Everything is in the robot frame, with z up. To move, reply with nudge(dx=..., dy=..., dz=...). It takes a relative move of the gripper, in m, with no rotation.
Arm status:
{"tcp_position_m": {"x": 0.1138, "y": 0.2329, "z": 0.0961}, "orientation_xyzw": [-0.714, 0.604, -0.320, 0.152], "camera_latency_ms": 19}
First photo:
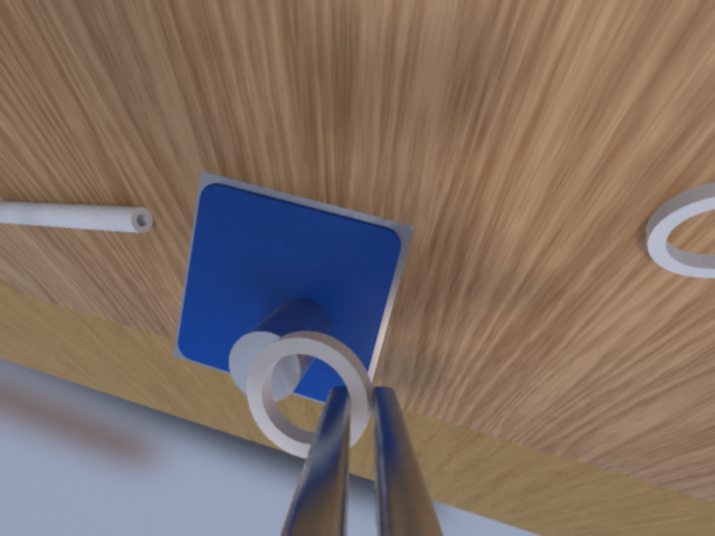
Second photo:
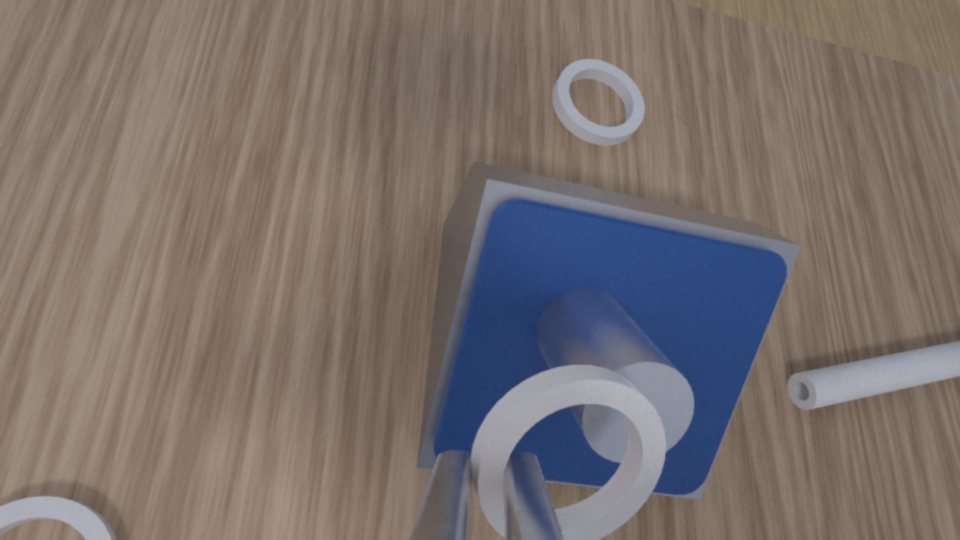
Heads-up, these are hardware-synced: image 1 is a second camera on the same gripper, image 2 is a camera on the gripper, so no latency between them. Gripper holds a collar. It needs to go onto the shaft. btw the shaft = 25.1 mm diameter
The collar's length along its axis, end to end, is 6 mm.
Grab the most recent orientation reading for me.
[-0.714, 0.604, -0.320, 0.152]

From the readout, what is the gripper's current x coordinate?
0.1138
